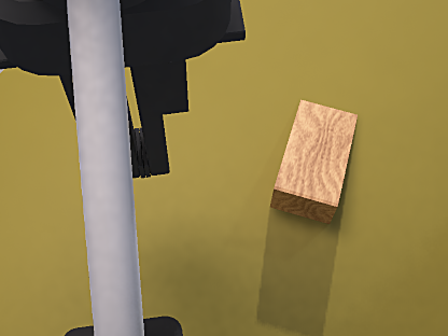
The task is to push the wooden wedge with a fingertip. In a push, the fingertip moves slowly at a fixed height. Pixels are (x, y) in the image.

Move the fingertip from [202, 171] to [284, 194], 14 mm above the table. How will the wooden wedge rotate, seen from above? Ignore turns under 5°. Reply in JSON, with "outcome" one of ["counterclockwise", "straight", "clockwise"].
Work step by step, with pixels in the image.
In the image, it goes mostly right.
The center of mass is at [312, 169].
The push's line passes below the center of mass.
Pushing right, below the center of mass, turns it counterclockwise.
Answer: {"outcome": "counterclockwise"}
